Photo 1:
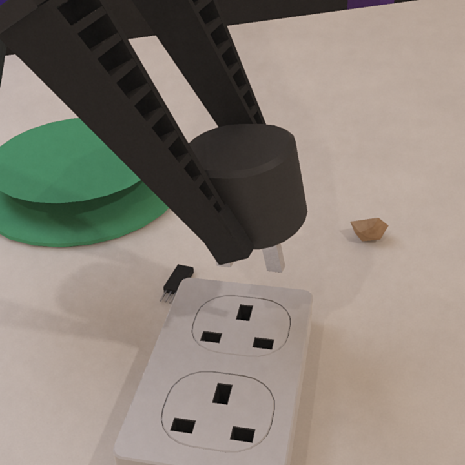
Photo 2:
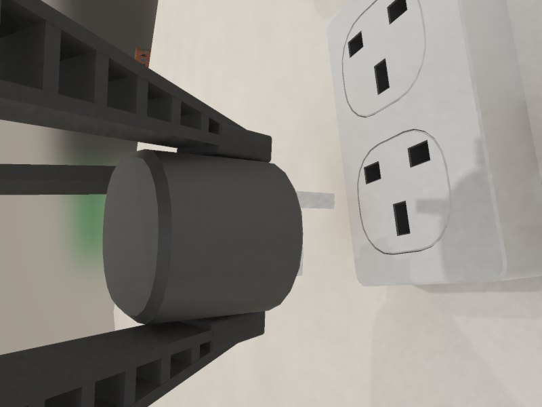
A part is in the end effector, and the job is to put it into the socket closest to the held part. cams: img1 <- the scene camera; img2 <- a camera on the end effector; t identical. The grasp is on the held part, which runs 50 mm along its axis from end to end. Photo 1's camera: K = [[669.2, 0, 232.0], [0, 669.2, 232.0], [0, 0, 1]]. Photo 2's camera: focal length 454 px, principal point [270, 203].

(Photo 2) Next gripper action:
Swing the part's back end 3° down in the image and 10° farther from the camera, pivoting on its tip. Turn it 11° counterclockwise, as seen from its back end. Shift the part 10.9 mm up in the image and 4.6 mm closer to the camera. Then slide it straight in.
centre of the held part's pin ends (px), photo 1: [259, 252]
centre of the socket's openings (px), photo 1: [241, 324]
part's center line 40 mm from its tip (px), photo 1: [239, 168]
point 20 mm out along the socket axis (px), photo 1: [240, 288]
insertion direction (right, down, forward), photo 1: [0.03, 0.81, 0.58]
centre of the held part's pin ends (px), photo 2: [300, 234]
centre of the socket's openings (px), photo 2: [397, 194]
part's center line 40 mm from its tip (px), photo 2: [166, 234]
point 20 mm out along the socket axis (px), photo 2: [342, 194]
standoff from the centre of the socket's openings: 31.7 mm
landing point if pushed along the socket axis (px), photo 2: [389, 229]
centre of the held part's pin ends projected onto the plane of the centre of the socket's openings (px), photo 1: [259, 310]
